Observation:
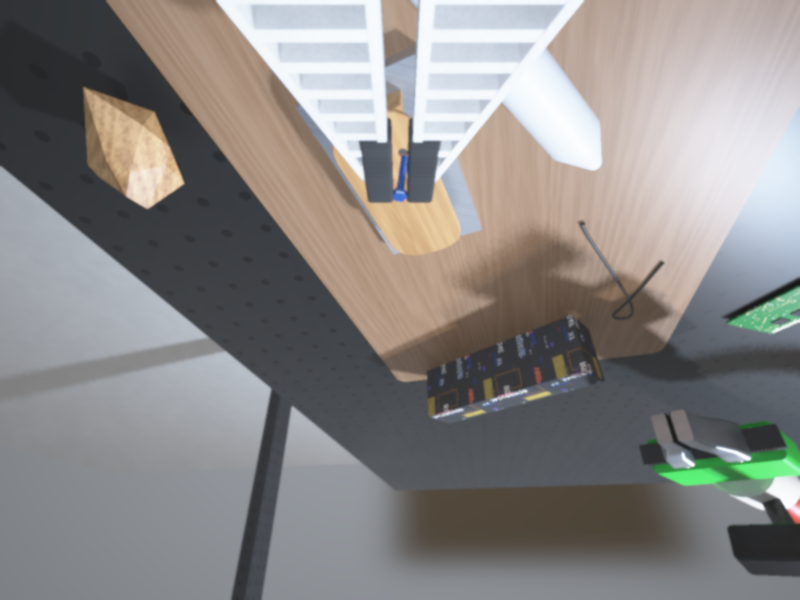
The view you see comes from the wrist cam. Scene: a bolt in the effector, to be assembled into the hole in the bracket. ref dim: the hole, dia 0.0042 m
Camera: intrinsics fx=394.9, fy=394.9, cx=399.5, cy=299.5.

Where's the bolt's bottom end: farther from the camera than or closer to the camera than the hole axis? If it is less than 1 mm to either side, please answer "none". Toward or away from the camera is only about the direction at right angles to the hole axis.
Closer
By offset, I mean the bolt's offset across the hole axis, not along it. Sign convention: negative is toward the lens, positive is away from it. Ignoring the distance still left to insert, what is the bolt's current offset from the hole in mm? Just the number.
-8.0
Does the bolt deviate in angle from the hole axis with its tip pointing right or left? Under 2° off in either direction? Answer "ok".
Right
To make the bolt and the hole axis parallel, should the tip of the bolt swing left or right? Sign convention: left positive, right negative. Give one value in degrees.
5
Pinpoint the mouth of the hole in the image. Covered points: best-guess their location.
(402, 152)
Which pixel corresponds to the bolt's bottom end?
(404, 157)
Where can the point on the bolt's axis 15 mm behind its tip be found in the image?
(401, 184)
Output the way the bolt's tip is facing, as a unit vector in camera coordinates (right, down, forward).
[0.09, -0.83, 0.55]
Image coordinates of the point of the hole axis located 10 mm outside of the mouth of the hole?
(402, 168)
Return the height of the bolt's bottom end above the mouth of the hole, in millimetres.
14.3
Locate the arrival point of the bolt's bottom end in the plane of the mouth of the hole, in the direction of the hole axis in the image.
(404, 135)
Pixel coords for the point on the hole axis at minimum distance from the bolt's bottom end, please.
(402, 175)
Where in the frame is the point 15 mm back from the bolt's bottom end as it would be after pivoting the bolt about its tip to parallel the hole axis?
(404, 184)
